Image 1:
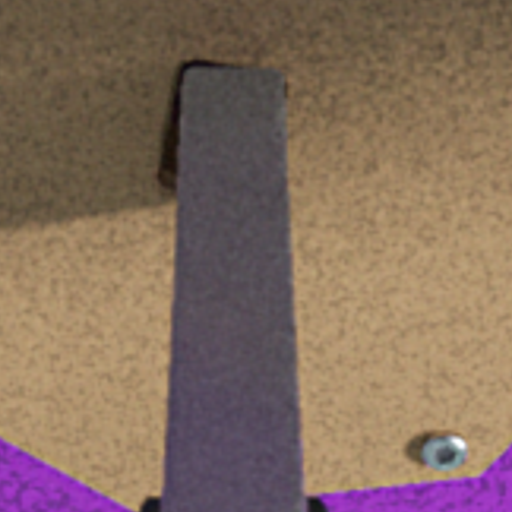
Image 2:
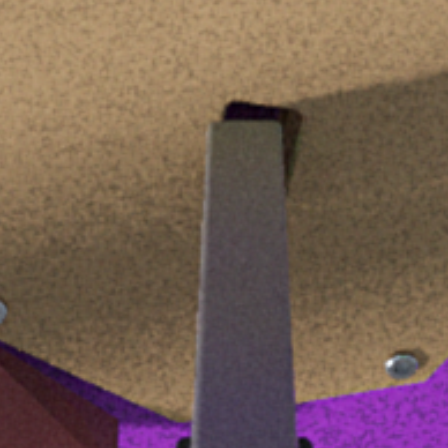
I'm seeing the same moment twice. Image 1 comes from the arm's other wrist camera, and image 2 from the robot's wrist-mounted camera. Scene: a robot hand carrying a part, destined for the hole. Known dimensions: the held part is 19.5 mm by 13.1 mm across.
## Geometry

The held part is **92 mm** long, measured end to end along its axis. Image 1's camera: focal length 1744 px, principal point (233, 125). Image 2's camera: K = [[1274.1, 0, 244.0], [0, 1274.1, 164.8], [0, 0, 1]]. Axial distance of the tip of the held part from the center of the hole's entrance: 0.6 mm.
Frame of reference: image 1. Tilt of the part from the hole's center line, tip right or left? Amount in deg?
2.8° left

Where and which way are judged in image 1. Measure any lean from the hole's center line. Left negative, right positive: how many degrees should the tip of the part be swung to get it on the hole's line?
2.8°

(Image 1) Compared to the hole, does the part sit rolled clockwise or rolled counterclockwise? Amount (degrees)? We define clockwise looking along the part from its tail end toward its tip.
12.0° counterclockwise

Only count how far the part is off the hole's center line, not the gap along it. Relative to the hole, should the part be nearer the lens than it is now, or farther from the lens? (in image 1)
Farther

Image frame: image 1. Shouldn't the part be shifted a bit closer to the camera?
No

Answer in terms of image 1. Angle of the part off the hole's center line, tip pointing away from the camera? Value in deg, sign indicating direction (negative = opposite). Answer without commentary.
-1.4

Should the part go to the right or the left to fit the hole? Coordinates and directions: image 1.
It should go to the left.

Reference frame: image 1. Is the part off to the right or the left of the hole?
It's off to the right.

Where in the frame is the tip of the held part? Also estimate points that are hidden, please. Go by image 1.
(233, 128)

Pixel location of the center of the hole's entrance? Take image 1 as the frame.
(219, 136)

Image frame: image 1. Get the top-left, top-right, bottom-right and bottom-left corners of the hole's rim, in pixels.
(182, 59), (287, 81), (253, 210), (153, 189)

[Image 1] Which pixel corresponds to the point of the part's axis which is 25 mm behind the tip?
(233, 235)

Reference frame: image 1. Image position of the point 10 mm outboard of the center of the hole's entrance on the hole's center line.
(215, 175)

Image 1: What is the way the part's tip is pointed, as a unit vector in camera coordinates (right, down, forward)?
[0.00, -0.51, 0.86]

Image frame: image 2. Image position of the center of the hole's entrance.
(255, 155)

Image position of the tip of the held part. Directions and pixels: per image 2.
(244, 165)

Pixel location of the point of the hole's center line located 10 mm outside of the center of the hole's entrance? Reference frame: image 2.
(258, 185)

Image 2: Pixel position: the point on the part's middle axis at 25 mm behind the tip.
(244, 243)

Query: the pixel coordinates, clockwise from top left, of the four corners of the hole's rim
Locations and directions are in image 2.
(228, 100), (305, 113), (279, 206), (206, 195)

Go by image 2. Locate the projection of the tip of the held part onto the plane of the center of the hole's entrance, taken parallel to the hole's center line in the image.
(244, 163)

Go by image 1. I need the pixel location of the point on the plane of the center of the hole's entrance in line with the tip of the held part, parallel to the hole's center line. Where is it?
(233, 125)

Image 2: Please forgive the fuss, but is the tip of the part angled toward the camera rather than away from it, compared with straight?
No
